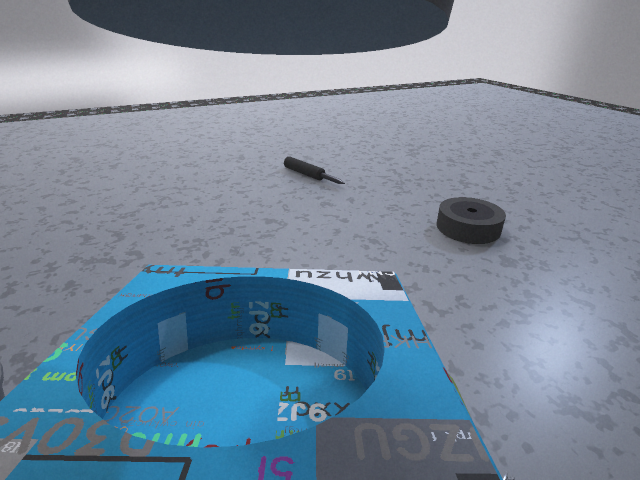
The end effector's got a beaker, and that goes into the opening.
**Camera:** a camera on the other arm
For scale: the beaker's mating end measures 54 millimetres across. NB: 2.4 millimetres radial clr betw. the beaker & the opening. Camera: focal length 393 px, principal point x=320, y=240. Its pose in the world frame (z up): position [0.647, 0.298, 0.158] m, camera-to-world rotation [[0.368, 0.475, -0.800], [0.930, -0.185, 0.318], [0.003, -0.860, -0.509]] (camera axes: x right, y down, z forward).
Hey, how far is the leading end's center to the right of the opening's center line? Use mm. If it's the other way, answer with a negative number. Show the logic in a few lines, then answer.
Leading end at x=269, y=29, opening at x=241, y=332
Gap along the axis ≈ 56.0 mm
Pushed straight in, it lands at x=270, y=340
Its miss has a component of 28.6 px right
Scale that way ≈ 4.97 px/mm
Offset = 28.6 / 4.97 = 5.8 mm
Answer: 5.8
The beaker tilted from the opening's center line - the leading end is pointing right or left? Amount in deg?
right, 1°
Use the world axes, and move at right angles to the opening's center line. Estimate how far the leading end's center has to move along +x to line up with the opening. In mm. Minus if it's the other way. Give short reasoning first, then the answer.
Move right ≈ -5.8 mm, along [0.22, 0.97, -0.07]
Move to the far side ≈ 3.5 mm, along [-0.96, 0.21, -0.21]
x: -5.8 × 0.22 + 3.5 × -0.96 = -4.6 mm
Answer: -4.6
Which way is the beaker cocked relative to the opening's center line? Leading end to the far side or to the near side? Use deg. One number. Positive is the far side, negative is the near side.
0
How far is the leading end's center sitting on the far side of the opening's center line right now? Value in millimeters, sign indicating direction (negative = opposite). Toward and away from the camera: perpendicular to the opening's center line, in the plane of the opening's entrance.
-3.5
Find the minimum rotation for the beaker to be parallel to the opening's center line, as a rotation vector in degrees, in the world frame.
[-1, 1, 0]
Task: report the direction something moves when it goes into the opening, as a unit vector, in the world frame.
[0.19, -0.11, -0.97]
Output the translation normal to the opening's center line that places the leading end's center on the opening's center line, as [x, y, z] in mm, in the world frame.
[-4.7, -4.9, -0.3]
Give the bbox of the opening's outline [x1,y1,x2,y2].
[77, 276, 384, 446]
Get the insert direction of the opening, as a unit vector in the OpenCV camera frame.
[-0.04, 0.95, 0.31]
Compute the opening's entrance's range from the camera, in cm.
8.5 cm
